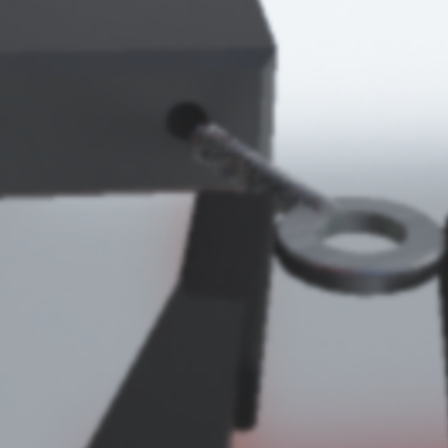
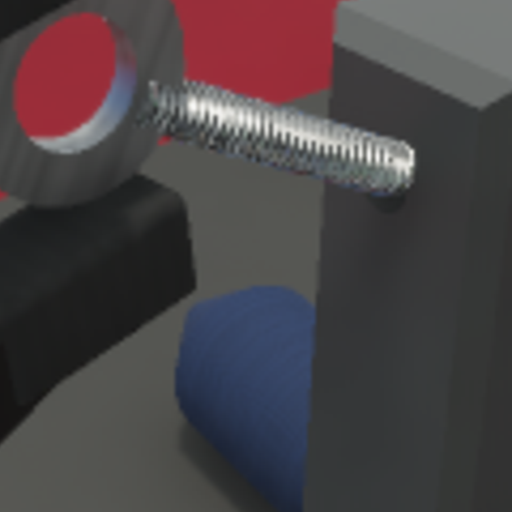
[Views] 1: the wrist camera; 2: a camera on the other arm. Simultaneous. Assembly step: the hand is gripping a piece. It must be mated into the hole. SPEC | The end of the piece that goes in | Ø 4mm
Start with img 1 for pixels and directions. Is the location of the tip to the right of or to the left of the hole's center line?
right
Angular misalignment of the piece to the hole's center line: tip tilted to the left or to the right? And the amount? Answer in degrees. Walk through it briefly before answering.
Tip at x=203, y=140
30 mm back along its center line: x=367, y=247
If it were straight, that would be at x=235, y=301
The difference has a component of 141.4 px to the right
At about 11.16 px/mm, that's 141.4 / 11.16 = 12.7 mm
Its back end leans asin(12.7 / 30) = 25° that way, so its tip points to the left
Final answer: left, 25 degrees
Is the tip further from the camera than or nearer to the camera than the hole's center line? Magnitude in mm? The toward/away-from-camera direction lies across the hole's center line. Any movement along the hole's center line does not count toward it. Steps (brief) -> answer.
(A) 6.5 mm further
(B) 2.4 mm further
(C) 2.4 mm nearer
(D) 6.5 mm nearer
Img 1: tip at x=203, y=140, hole at x=186, y=121
Img 2: tip at x=396, y=170, hole at x=382, y=180
Let g be the gap along the axis, d the offset away from img 1's camera, and s the offset to the right in img 1
s ≈ 1.4 mm
In img 1 it looks 2.5 mm out along the axis: 0.46 g + 0.89 d - 0.01 s = 2.5
In img 2 it looks -1.1 mm out along the axis: 0.76 g - 0.6 d - 0.25 s = -1.1
Solving: g = 0.9 mm, d = 2.4 mm
Final answer: B
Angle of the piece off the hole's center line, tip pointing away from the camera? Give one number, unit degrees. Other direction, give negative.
2
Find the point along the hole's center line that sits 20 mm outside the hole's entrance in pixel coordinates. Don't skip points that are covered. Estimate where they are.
x=203, y=217
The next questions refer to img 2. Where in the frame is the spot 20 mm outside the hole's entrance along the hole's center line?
x=163, y=257
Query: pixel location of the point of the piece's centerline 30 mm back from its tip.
x=51, y=73
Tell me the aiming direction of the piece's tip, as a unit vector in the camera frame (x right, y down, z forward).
[0.73, 0.04, 0.68]
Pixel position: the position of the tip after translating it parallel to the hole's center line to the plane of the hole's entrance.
x=405, y=167
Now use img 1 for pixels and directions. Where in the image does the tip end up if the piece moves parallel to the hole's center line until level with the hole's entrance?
x=202, y=137
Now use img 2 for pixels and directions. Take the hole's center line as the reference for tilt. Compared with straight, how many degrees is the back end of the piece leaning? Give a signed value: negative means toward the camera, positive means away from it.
-8°
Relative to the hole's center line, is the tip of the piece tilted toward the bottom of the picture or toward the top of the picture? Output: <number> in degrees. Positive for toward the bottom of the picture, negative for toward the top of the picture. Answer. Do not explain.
24
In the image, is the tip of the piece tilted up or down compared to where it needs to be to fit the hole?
down
